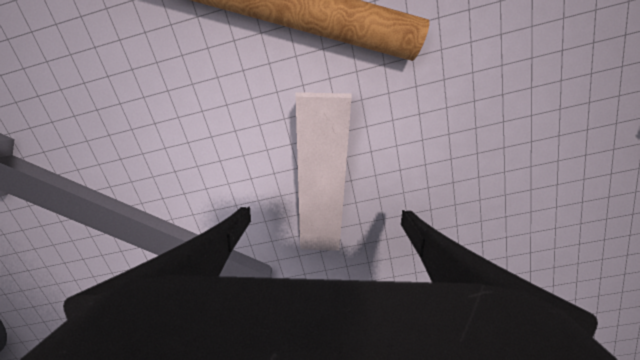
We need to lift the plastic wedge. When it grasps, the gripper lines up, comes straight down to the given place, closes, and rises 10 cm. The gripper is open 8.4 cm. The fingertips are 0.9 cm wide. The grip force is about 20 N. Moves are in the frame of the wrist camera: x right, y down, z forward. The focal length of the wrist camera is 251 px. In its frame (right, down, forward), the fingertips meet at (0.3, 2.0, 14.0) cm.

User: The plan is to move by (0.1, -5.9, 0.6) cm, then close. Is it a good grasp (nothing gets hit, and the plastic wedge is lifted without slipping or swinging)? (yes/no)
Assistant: yes
